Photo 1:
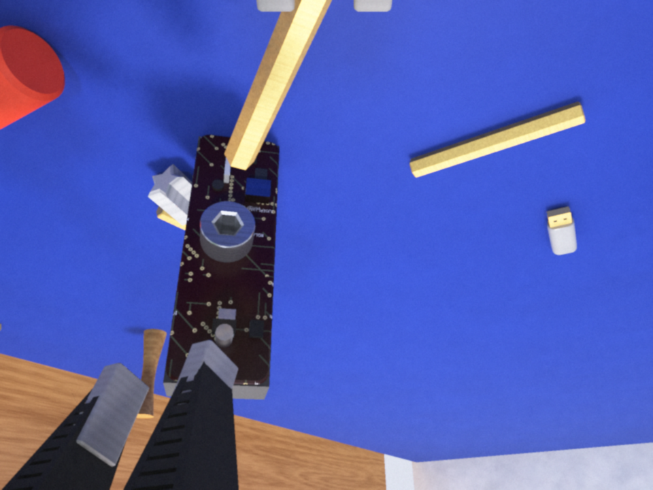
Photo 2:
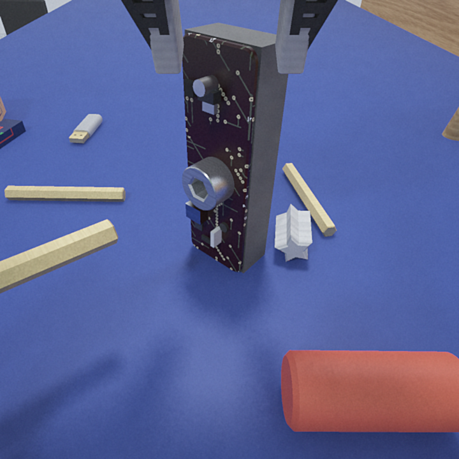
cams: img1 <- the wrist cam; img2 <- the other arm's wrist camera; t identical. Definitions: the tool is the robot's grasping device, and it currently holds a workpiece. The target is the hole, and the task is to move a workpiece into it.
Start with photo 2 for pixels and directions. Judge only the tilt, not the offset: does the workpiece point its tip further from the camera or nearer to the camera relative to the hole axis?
Nearer
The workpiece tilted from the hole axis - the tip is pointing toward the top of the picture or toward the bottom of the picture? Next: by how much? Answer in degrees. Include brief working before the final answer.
Tip at (113, 230)
30 mm back along its center line: (28, 265)
If it were straight, that would be at (36, 275)
The difference has a component of 12.5 px toward the top of the picture
At about 3.09 px/mm, that's 12.5 / 3.09 = 4.0 mm
Its tail end leans asin(4.0 / 30) = 8° that way, so its tip points toward the bottom of the picture
Final answer: Down, 8°
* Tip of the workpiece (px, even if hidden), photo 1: (238, 158)
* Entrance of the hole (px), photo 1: (227, 223)
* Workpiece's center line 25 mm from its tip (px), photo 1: (262, 106)
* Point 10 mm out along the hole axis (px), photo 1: (228, 209)
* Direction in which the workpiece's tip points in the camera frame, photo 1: [-0.39, 0.47, 0.79]
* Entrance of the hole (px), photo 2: (198, 189)
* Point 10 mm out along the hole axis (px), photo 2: (182, 199)
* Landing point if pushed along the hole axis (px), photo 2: (194, 184)
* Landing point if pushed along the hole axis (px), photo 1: (232, 228)
